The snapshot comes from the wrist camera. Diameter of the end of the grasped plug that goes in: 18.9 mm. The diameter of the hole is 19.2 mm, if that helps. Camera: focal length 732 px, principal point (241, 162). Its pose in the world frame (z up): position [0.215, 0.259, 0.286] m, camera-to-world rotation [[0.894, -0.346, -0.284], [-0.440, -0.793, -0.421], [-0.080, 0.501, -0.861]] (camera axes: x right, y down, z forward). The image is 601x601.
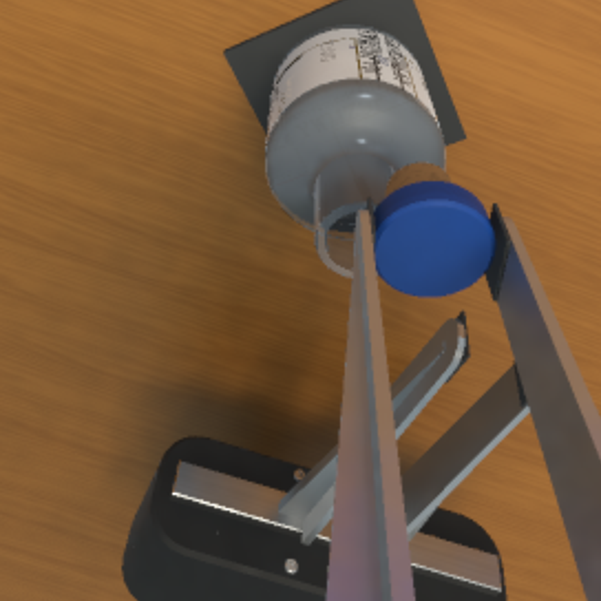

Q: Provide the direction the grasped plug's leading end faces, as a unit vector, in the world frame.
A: [0.01, 0.00, -1.00]
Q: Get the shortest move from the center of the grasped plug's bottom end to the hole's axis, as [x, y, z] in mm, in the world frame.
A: [-18.4, -9.4, 0.0]
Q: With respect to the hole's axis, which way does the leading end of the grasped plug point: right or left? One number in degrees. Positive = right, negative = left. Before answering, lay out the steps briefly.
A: Leading end at (419, 190)
20 mm back along its center line: (430, 239)
If it were straight, that would be at (430, 239)
The difference has a component of 0.8 px left
At about 4.66 px/mm, that's 0.8 / 4.66 = 0.2 mm
Its tail end leans asin(0.2 / 20) = 1° that way, so its leading end points right
=> 1
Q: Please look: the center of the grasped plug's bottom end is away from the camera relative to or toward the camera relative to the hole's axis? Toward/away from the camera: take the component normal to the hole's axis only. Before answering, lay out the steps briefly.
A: Leading end at (419, 190), hole at (362, 242)
Gap along the axis ≈ 0.2 mm
Pushed straight in, it lands at (419, 190)
Its miss has a component of 43.5 px toward the camera
Scale that way ≈ 3.3 px/mm
Offset = 43.5 / 3.3 = 13.2 mm
=> toward
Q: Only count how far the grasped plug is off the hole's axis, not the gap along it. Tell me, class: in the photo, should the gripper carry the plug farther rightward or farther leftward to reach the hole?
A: It should carry it farther leftward.
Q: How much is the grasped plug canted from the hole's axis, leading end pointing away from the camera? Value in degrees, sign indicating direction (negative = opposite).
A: 0
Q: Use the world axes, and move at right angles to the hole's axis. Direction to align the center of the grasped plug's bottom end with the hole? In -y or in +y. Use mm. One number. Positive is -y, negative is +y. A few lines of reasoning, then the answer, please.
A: Move right ≈ -15.8 mm, along [0.98, -0.22, 0.00]
Move away from the camera ≈ 13.2 mm, along [-0.22, -0.98, 0.00]
y: -15.8 × -0.22 + 13.2 × -0.98 = -9.5 mm
=> 9.5
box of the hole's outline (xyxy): [325, 211, 400, 271]
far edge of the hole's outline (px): (368, 271)
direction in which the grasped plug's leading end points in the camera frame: [0.09, -0.51, 0.86]
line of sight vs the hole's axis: 36 deg
